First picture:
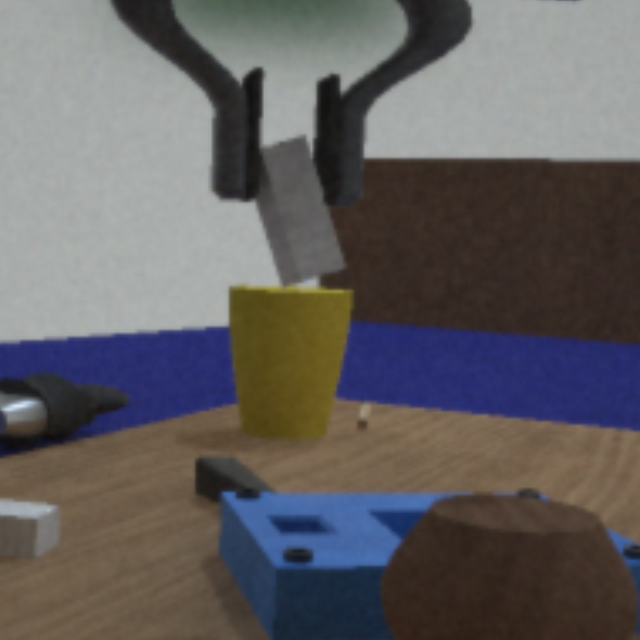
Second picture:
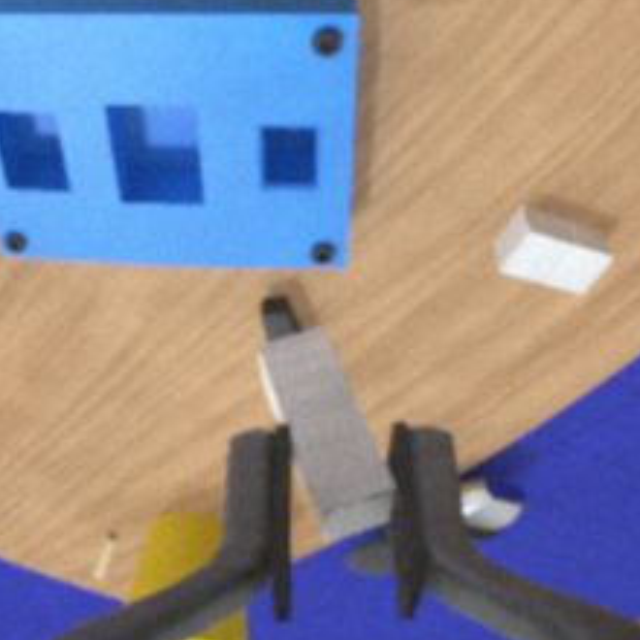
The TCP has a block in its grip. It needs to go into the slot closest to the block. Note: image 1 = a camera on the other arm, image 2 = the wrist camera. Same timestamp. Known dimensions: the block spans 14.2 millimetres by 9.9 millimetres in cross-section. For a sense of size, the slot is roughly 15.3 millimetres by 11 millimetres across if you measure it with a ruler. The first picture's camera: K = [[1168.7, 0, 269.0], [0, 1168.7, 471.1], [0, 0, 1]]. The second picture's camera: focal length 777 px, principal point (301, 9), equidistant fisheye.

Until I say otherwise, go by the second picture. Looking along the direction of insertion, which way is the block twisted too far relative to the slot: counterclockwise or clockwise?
counterclockwise
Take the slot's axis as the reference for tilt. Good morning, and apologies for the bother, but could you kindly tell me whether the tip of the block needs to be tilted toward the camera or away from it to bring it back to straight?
Away
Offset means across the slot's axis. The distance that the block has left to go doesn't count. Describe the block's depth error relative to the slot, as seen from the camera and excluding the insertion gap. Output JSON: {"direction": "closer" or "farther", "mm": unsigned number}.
{"direction": "closer", "mm": 2.9}
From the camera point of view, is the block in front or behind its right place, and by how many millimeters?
In front, 2.9 mm
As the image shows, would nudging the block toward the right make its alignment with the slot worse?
Yes
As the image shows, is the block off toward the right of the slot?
Yes
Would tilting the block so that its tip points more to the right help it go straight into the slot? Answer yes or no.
yes
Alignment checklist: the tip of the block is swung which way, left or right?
left
